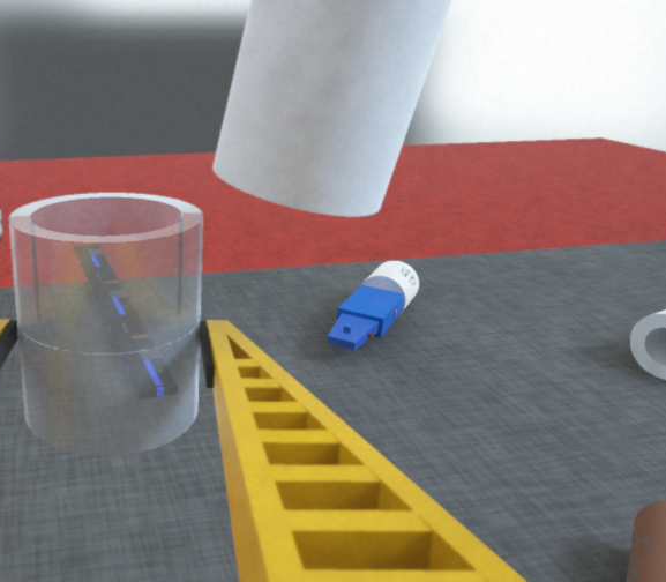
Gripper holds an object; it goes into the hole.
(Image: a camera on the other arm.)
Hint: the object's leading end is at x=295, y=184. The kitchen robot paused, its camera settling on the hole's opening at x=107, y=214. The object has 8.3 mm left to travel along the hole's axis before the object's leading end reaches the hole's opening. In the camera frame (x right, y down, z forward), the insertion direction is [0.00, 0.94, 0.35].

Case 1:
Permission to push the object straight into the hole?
Not yet. Tilt the object's back end 11° left and 4° to the far side, pivoting on its tip. Shift the object 33.1 mm left and 10.3 mm to the far side. Then push it straight in.
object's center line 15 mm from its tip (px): x=321, y=93
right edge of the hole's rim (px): x=182, y=215
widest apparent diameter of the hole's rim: 152 px
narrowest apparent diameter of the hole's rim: 39 px
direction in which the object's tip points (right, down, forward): [-0.19, 0.89, 0.42]
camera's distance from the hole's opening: 12.5 cm
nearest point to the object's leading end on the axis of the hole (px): x=105, y=170
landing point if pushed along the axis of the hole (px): x=291, y=232
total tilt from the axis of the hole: 12°
